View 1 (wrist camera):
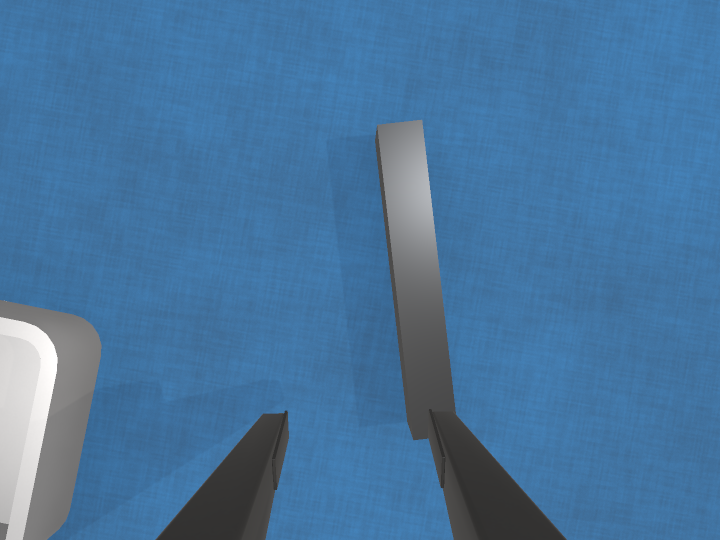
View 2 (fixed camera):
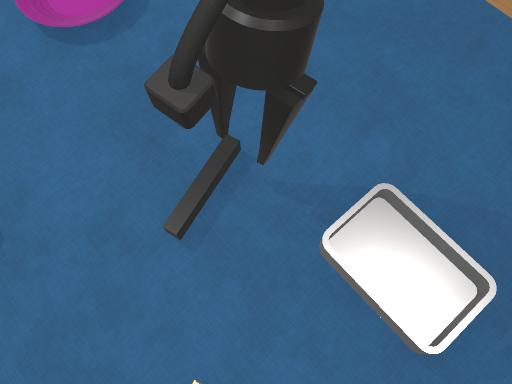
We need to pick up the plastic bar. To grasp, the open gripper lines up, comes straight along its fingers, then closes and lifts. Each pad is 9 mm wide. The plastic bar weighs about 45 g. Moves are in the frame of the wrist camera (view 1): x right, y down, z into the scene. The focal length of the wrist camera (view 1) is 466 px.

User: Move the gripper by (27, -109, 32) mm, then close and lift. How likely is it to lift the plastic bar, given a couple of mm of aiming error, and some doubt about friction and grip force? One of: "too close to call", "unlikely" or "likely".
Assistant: unlikely

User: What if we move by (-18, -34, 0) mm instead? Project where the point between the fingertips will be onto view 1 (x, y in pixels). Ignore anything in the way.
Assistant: (300, 311)

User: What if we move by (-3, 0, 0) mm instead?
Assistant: (347, 423)
